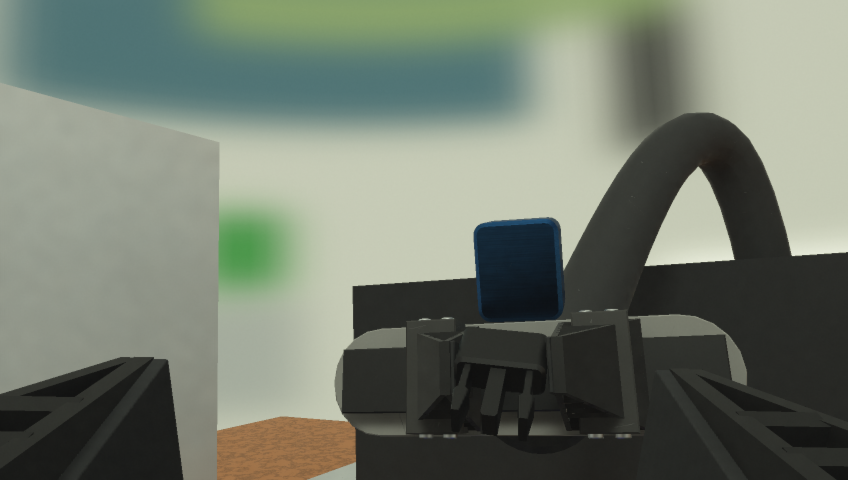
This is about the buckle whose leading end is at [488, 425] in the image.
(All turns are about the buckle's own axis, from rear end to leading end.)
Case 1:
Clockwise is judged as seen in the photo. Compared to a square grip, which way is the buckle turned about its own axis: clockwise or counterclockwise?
clockwise

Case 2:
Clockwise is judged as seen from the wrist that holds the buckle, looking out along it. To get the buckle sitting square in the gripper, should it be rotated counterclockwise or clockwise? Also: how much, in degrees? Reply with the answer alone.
clockwise, 8°
